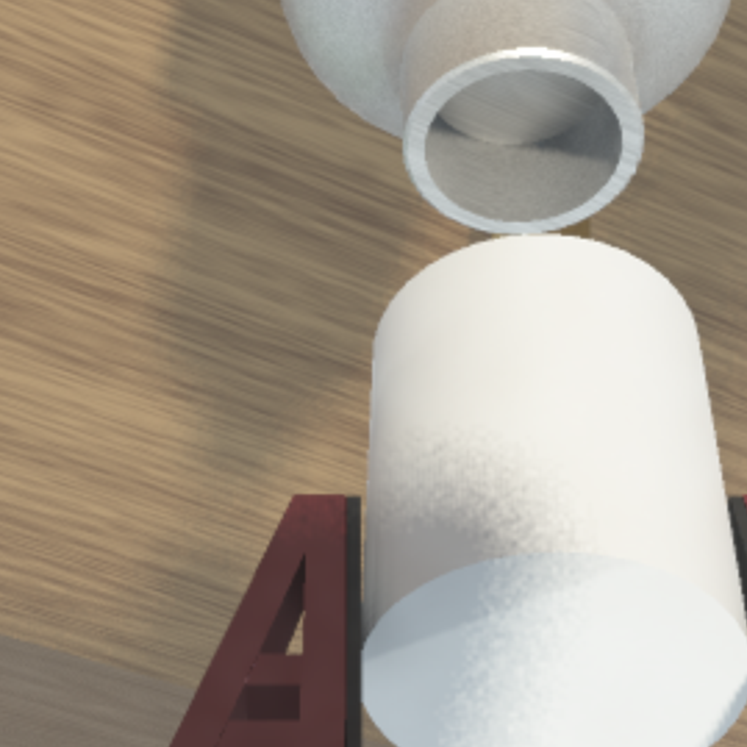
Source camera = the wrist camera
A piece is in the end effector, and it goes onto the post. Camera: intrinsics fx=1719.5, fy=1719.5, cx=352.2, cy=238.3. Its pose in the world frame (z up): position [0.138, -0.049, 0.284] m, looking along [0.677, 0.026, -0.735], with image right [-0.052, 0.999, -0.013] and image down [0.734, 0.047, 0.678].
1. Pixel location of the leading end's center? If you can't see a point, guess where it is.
x=534, y=357
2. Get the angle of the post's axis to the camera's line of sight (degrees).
40
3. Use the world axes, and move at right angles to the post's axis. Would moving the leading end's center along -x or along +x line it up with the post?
-x
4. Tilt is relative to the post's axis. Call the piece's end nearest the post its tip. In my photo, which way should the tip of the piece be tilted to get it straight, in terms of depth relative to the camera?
Toward the camera
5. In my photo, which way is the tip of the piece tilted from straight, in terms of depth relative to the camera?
Away from the camera
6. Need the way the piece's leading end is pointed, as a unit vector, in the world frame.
[0.06, 0.03, -1.00]
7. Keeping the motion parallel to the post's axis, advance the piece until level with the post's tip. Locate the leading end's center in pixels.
x=519, y=184
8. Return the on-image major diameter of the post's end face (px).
232
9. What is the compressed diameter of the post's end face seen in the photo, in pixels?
177
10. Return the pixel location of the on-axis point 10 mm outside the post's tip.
x=530, y=223
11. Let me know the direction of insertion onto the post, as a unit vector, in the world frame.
[0.00, 0.00, -1.00]
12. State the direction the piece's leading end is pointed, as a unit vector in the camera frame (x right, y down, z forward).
[0.04, -0.63, 0.77]
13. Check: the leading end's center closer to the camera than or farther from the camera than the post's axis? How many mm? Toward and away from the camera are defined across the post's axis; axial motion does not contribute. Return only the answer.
4.1 mm farther
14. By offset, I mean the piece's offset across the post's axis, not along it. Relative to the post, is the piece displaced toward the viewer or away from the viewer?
Away from the viewer
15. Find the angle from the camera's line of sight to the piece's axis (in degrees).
43
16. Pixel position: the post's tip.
x=523, y=149
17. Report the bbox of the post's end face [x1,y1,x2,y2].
[408, 56, 639, 233]
